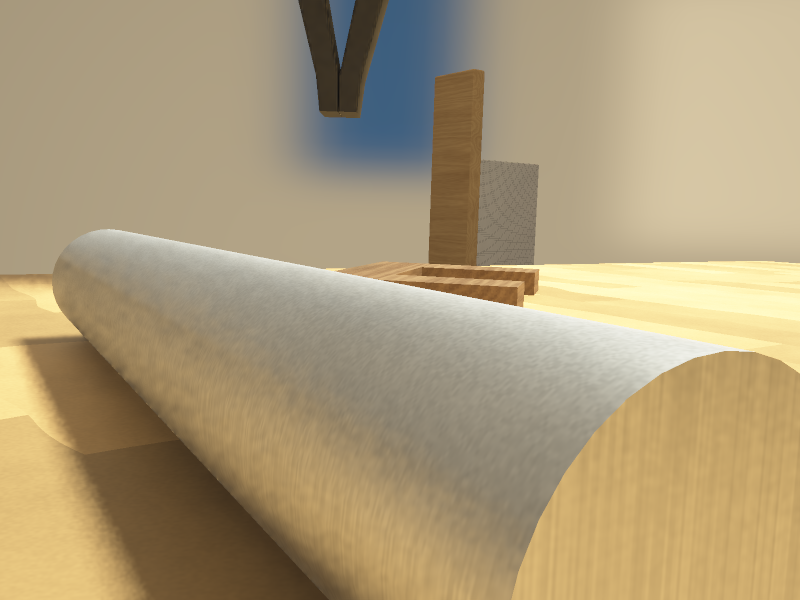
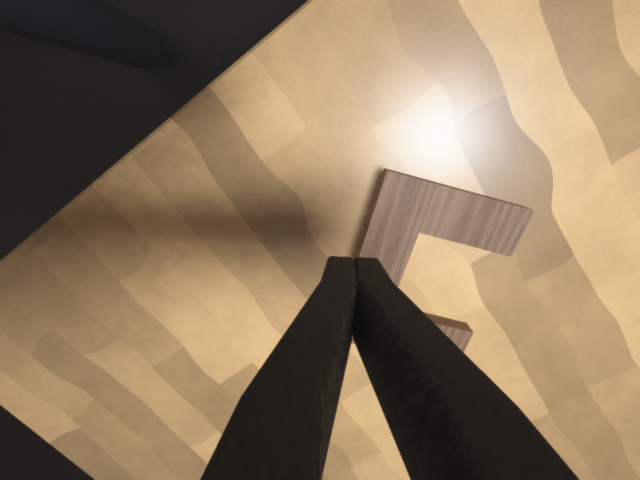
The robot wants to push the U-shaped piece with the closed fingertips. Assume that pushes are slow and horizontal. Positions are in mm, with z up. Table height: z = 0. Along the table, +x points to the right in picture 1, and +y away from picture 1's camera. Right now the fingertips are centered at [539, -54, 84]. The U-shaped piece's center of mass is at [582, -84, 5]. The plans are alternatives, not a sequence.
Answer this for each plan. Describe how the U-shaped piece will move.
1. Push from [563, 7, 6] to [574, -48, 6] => It slides along with almost no turn.
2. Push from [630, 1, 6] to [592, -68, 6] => It slides along with almost no turn.
